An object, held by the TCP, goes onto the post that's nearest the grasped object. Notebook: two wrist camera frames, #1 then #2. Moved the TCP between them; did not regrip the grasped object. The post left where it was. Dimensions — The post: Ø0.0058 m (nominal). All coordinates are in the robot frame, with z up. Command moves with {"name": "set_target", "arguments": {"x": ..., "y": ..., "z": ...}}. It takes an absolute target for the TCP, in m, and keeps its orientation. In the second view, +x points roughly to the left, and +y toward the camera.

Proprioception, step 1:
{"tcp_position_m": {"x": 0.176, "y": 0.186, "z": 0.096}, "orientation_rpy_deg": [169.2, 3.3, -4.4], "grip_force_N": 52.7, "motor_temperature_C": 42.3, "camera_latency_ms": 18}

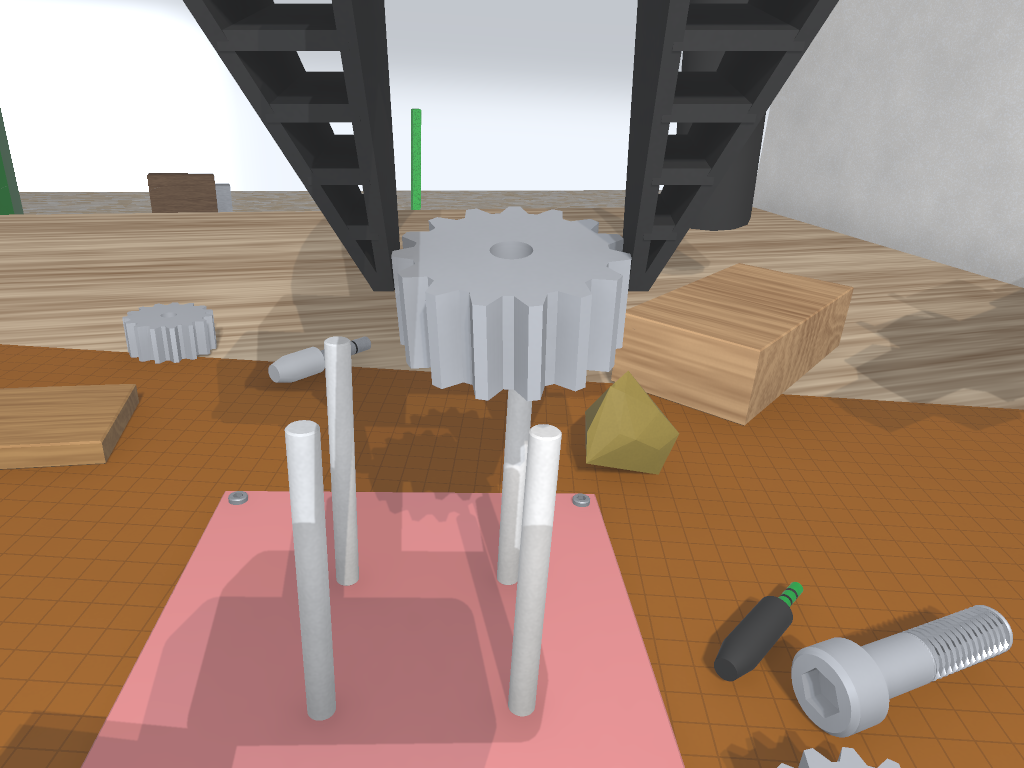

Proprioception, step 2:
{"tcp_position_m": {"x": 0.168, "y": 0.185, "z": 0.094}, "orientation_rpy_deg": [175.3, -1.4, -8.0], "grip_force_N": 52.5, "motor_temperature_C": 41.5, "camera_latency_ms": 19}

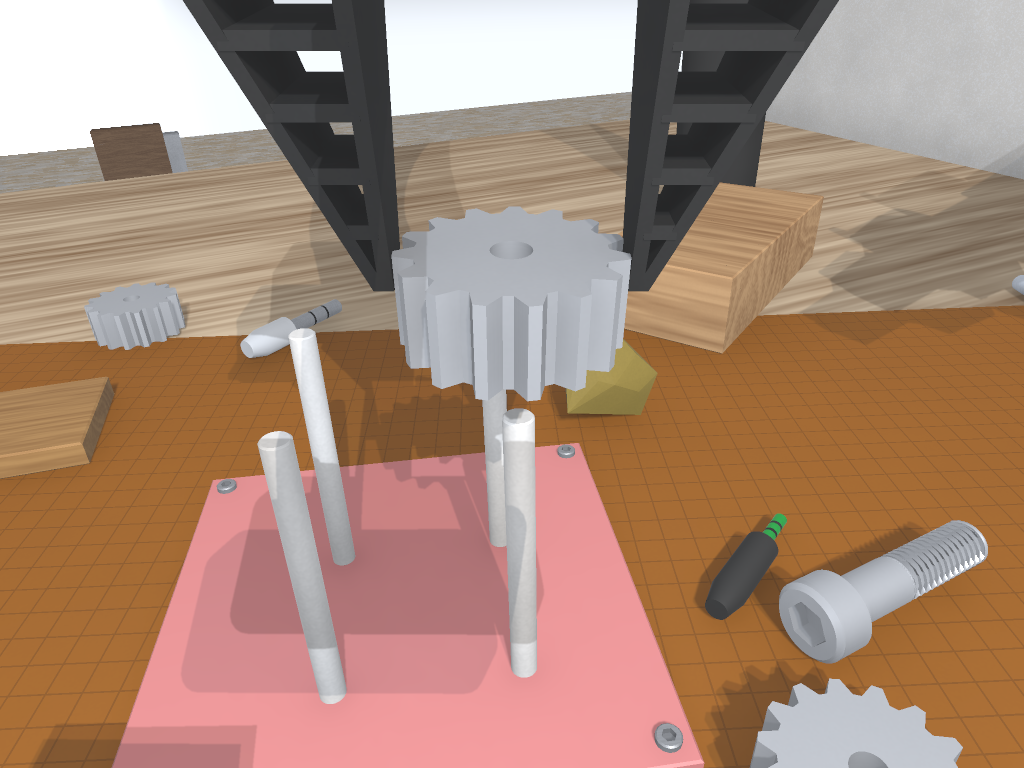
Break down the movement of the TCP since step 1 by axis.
{"x": -0.008, "y": -0.001, "z": -0.002}
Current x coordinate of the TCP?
0.168 m
